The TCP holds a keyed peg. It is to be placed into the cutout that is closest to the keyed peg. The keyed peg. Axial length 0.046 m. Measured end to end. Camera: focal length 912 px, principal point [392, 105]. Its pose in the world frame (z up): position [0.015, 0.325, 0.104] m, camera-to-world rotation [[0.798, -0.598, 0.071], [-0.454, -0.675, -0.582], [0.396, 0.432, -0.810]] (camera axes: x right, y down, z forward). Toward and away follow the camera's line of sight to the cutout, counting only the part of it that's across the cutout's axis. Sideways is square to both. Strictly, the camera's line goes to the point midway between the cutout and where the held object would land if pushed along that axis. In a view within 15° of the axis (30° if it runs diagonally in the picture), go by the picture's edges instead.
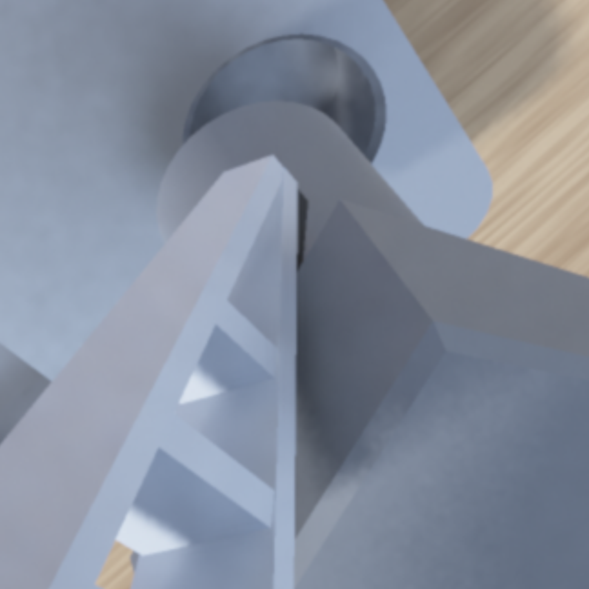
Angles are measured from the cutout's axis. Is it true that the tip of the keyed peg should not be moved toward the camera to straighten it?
Yes
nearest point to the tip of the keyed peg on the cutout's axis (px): [310, 164]
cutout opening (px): [288, 133]
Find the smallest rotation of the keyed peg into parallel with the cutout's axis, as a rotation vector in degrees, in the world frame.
[-2, -2, 0]
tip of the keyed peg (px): [260, 194]
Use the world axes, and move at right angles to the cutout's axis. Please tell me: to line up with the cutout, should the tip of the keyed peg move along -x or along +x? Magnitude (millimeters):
+x, 5.9 mm
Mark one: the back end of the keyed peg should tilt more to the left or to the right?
left
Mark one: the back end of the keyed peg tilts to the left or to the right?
right
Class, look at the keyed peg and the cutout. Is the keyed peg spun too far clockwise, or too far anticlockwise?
anticlockwise
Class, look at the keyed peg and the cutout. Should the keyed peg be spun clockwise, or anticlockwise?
clockwise
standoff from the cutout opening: 7.3 mm
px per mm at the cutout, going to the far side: 7.5
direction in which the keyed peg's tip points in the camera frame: [-0.44, -0.44, 0.79]
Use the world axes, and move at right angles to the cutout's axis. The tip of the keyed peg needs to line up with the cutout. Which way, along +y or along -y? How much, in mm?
-y, 0.8 mm
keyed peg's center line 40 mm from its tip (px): [447, 487]
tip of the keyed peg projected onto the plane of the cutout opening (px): [242, 160]
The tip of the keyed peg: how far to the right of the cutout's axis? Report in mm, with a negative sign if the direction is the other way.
-6.0
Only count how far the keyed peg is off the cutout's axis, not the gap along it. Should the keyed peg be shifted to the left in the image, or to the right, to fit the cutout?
It should be shifted to the right.
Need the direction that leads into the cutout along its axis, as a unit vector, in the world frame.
[0.00, 0.00, -1.00]
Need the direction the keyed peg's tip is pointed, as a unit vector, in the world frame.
[-0.04, 0.04, -1.00]
